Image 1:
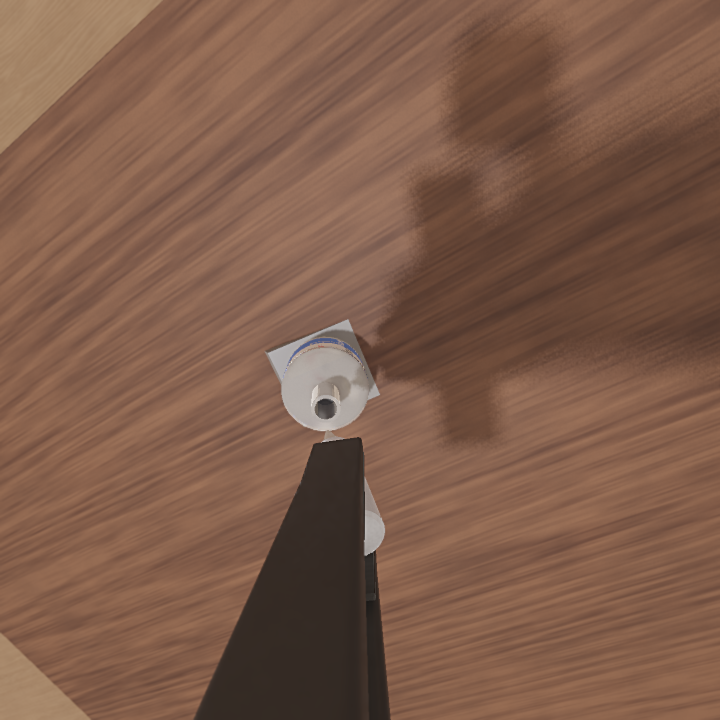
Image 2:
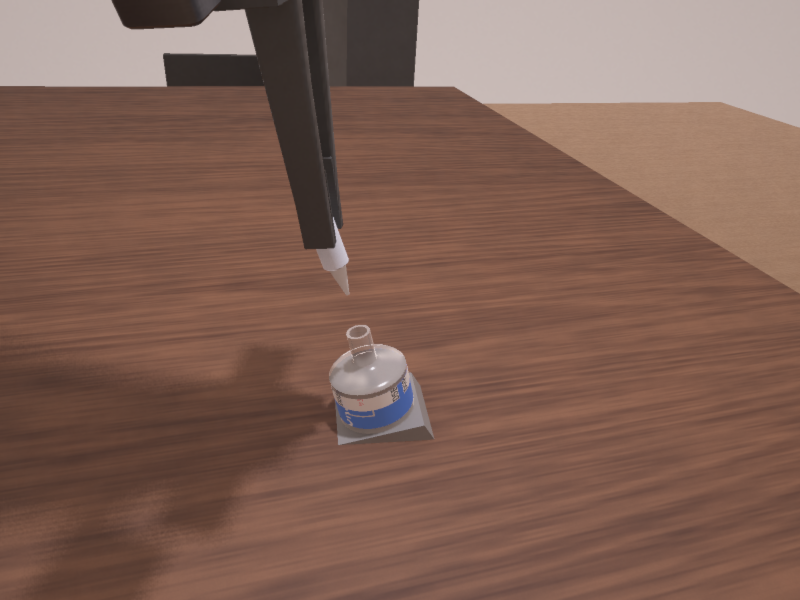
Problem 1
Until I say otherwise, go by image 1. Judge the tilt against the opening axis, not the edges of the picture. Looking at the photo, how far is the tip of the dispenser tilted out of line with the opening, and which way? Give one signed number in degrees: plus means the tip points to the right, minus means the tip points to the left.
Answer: -6°
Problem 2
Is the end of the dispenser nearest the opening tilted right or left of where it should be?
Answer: left
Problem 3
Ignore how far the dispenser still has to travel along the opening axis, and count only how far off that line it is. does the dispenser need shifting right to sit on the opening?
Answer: no
